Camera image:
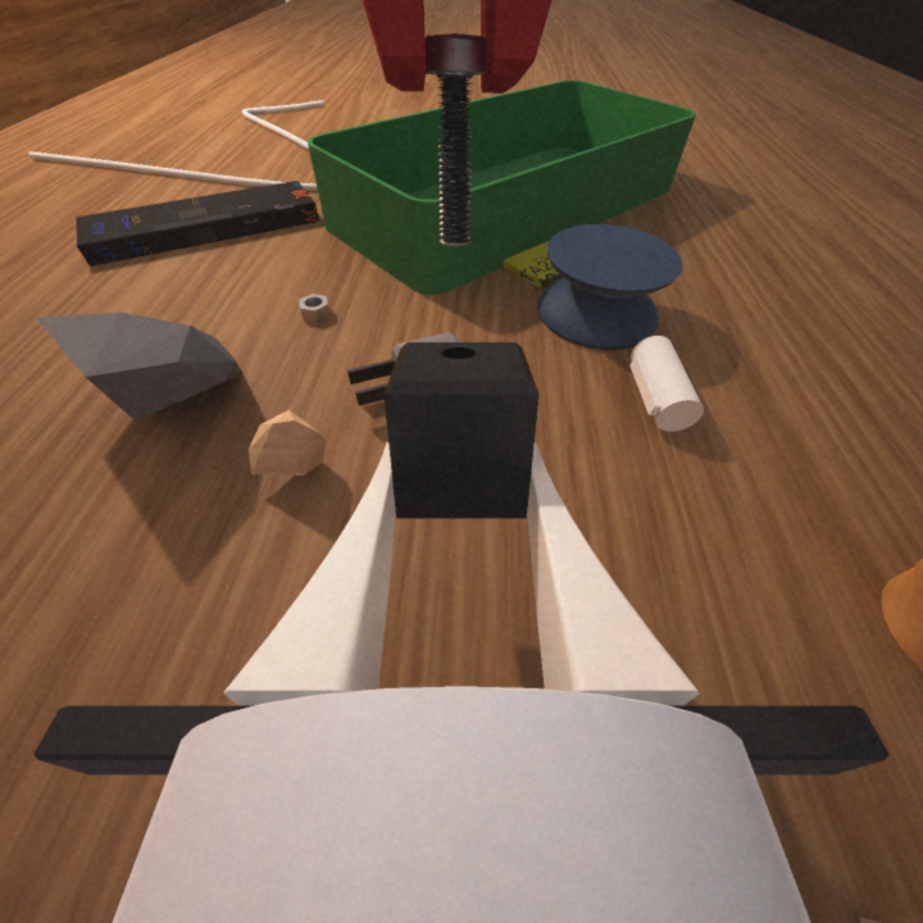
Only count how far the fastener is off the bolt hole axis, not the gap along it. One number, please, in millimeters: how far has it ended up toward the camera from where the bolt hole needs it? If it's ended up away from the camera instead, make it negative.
-3.1 mm
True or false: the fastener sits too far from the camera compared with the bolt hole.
True
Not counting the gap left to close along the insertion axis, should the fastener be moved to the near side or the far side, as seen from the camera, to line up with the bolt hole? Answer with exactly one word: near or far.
near
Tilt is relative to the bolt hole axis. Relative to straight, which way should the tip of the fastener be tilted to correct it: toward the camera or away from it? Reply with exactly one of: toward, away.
toward
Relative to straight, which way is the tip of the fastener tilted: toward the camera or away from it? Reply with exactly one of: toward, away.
away
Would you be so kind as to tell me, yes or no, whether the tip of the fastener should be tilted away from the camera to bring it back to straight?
No
